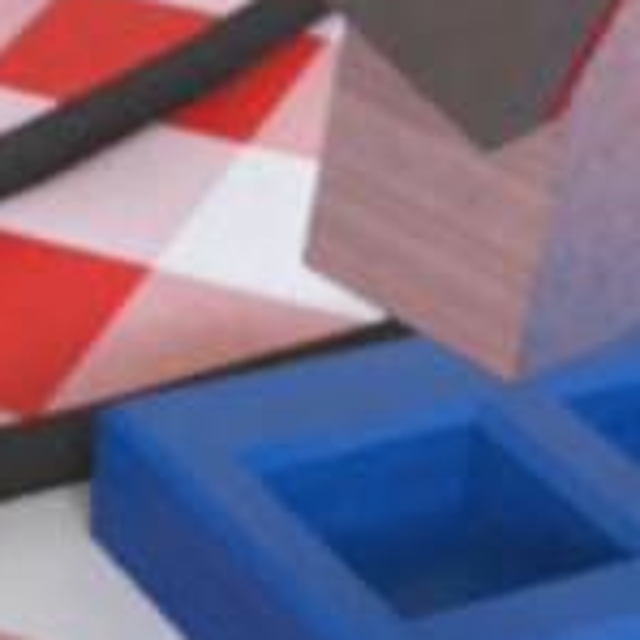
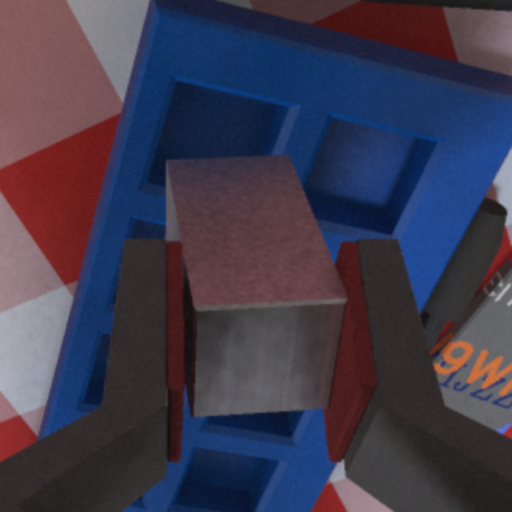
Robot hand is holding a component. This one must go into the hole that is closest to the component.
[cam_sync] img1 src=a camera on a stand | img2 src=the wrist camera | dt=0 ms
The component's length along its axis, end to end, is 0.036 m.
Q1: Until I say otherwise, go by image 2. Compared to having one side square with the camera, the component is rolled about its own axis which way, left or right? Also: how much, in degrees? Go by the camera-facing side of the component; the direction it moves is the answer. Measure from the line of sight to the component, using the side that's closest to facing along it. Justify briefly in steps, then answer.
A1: Across its tip, its midline runs from [168, 211] to [280, 205]
Square to the camera, that would run from [169, 223] to [279, 193]
So it's rolled about 15° right
=> 15 degrees right
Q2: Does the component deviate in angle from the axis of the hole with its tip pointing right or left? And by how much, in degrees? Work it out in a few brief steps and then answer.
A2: Tip at [224, 208]
30 mm back along its center line: [257, 329]
If it were straight, that would be at [245, 326]
The difference has a component of 11.0 px right
At about 7.58 px/mm, that's 11.0 / 7.58 = 1.5 mm
Its back end leans asin(1.5 / 30) = 3° that way, so its tip points left
=> 3 degrees left
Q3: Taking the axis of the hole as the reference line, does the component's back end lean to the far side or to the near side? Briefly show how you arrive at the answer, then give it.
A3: Tip at [224, 208]
30 mm back along its center line: [257, 329]
If it were straight, that would be at [245, 326]
The difference has a component of 5.7 px to the far side
At about 5.82 px/mm, that's 5.7 / 5.82 = 1.0 mm
Its back end leans asin(1.0 / 30) = 2° that way, so its tip points to the near side
=> far side
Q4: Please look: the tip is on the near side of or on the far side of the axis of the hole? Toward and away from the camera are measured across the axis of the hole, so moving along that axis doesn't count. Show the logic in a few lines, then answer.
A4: Image 2: tip at [224, 208], hole at [217, 149]
Image 1: tip at [487, 292], hole at [445, 500]
Let g be the gap along the axis, d the offset away from image 2's camera, and s the offset to the right in image 2
s ≈ -0.5 mm
In image 2 it looks 9.3 mm out along the axis: 0.47 g + 0.88 d = 9.3
In image 1 it looks 14.6 mm out along the axis: 0.85 g - 0.21 d + 0.48 s = 14.6
Solving: g = 17.7 mm, d = 1.1 mm
=> far side
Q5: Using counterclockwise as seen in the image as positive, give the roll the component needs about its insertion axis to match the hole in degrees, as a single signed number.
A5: -15
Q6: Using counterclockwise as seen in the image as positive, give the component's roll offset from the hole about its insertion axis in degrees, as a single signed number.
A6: 15
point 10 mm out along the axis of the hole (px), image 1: [462, 380]
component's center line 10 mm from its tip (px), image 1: [514, 164]
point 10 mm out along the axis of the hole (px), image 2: [222, 177]
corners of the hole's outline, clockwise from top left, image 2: [176, 83], [290, 110], [253, 209], [146, 186]
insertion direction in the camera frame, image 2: [-0.04, -0.60, 0.80]
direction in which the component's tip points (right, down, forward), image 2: [-0.09, -0.61, 0.78]
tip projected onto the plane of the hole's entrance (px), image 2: [214, 155]
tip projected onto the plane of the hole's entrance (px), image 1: [454, 508]
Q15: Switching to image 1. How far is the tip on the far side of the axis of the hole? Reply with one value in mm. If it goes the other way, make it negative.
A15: -0.9
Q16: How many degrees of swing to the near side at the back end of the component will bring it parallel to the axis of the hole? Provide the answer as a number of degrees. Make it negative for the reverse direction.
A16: 2
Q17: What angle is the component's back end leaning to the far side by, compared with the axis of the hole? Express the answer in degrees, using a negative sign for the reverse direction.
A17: 2
